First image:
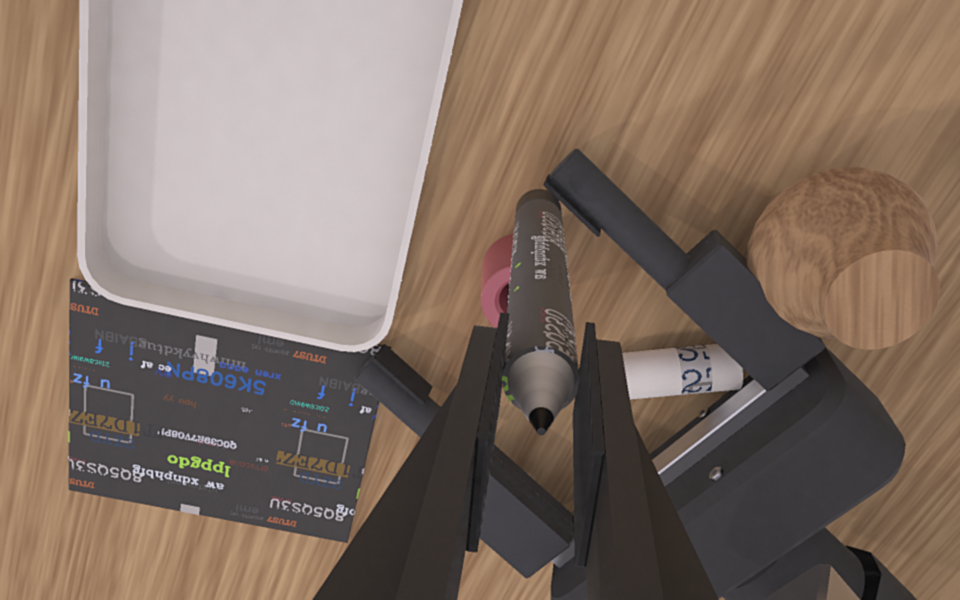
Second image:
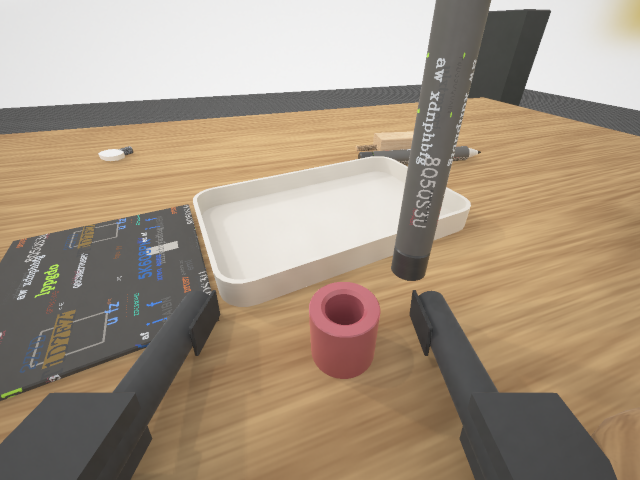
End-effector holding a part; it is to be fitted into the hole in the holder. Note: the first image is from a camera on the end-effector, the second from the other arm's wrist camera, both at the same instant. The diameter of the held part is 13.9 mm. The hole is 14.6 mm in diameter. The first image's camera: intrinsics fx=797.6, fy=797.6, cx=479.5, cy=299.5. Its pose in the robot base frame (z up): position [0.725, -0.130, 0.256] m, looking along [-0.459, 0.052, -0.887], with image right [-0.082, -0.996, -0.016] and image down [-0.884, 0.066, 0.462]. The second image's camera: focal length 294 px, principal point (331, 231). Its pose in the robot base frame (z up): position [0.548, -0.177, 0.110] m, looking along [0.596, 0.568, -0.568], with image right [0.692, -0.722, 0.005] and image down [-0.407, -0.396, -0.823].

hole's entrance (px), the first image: (521, 301)
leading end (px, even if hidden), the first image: (538, 210)
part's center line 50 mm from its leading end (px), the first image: (539, 266)
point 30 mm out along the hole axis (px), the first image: (524, 349)
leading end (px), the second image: (407, 272)
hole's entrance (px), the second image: (344, 306)
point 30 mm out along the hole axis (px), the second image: (347, 240)
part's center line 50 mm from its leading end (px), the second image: (432, 151)
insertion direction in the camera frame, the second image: [0.00, 0.82, 0.57]
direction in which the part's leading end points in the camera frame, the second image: [-0.04, 0.87, 0.49]
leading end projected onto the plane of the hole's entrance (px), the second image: (407, 273)
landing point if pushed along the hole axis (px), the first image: (538, 209)

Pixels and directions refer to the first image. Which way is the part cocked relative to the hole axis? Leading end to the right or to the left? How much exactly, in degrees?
right, 2°

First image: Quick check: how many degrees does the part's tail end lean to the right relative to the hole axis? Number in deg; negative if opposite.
-2

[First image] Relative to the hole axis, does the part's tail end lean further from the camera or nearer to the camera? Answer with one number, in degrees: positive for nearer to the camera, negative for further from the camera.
+5

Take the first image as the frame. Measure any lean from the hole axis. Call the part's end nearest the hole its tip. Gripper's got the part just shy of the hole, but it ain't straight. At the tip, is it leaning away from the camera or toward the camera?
Away

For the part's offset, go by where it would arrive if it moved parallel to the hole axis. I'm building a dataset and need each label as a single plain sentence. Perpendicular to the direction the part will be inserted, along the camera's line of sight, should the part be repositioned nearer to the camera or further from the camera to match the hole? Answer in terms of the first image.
It should be repositioned further from the camera.

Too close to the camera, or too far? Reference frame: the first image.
Too close.
